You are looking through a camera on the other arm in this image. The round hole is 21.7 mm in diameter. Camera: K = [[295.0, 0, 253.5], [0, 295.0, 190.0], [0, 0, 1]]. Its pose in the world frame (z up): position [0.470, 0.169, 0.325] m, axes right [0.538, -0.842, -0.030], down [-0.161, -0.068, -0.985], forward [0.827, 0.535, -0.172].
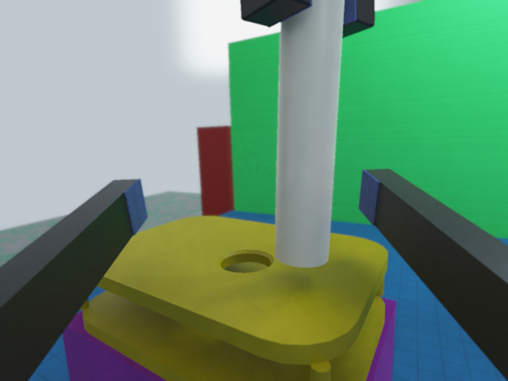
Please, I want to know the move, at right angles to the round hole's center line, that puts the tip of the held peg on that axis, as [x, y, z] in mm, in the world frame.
[5.2, 27.9, 0.0]
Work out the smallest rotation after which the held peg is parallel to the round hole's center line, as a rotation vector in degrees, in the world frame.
[-3, 0, 0]
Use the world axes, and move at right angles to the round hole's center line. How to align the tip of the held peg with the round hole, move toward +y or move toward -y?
+y
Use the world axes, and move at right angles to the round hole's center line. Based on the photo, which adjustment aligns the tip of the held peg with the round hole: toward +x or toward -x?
+x
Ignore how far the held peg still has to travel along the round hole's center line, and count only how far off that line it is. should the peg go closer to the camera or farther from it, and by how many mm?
farther from the camera, 18.4 mm
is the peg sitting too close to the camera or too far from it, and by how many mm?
too close to the camera, 18.4 mm
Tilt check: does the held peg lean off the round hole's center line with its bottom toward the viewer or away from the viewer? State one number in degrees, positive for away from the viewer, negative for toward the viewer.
1
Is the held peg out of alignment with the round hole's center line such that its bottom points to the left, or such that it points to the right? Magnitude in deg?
Left, 2°
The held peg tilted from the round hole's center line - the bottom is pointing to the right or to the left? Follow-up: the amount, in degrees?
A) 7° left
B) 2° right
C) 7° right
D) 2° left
D
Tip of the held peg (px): (301, 255)
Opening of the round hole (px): (245, 260)
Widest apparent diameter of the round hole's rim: 51 px
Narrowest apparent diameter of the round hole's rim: 20 px
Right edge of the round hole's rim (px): (271, 259)
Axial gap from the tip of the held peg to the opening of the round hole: 9.4 mm
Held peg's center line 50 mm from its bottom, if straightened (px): (300, 111)
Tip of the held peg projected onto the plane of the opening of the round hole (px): (301, 280)
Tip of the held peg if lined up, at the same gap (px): (245, 239)
